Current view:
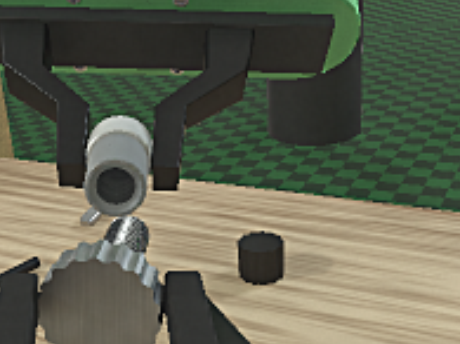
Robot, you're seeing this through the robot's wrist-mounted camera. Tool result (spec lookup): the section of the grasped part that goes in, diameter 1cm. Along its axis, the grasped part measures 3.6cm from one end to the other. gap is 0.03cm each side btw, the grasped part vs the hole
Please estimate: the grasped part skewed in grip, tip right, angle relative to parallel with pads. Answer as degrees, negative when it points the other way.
11

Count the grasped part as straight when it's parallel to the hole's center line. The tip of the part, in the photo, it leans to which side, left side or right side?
right

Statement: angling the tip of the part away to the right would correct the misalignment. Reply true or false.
false

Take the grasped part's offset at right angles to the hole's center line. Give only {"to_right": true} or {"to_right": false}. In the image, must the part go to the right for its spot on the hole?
{"to_right": false}

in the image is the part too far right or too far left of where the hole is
too far right

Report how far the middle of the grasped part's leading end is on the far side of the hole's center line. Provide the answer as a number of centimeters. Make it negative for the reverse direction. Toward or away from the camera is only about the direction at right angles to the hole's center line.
-0.1

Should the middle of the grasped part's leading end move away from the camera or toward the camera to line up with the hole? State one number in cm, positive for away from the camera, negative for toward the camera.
0.1

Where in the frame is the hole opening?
(115, 188)

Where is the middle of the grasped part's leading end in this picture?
(128, 234)

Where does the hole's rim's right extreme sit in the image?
(135, 190)

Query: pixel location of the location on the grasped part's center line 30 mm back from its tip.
(104, 298)

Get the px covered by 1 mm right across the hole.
3.8

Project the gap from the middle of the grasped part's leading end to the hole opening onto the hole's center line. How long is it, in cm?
2.9 cm

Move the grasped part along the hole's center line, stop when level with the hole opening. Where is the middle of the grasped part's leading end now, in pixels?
(132, 188)
